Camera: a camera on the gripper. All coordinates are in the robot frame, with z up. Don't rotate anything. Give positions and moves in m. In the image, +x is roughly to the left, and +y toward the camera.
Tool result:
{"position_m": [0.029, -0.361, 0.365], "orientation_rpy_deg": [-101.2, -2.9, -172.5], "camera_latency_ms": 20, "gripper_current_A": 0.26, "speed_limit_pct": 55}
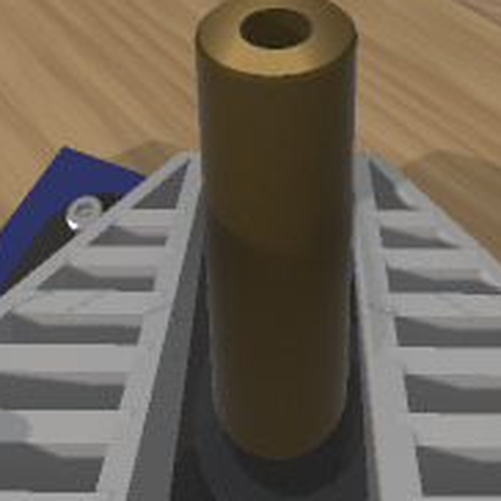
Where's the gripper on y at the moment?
-0.361 m
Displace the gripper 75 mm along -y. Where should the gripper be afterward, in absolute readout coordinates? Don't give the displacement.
[0.029, -0.436, 0.365]
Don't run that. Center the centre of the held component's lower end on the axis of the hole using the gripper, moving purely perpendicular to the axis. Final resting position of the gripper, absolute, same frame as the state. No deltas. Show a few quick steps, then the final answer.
Now at [0.029, -0.361, 0.365]
Move by [-0.002, 0.000, 0.000]
x: 0.029 - 0.002 = 0.027
y: -0.361 + 0.000 = -0.361
z: 0.365 + 0.000 = 0.365
Answer: [0.027, -0.361, 0.365]
